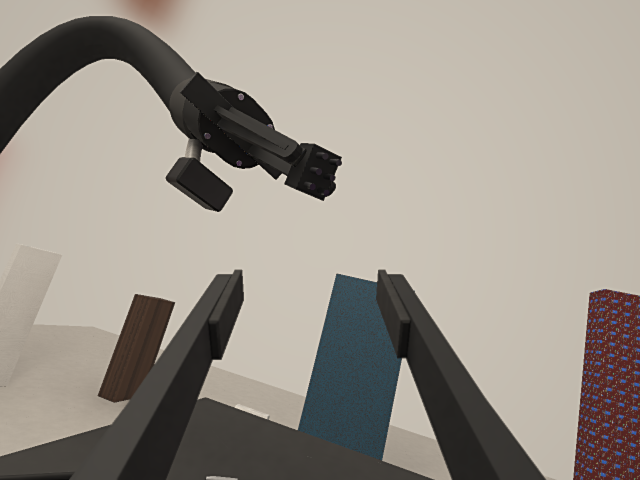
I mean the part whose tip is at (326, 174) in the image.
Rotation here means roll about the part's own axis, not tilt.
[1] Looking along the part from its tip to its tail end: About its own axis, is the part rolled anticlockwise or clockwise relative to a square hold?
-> anticlockwise
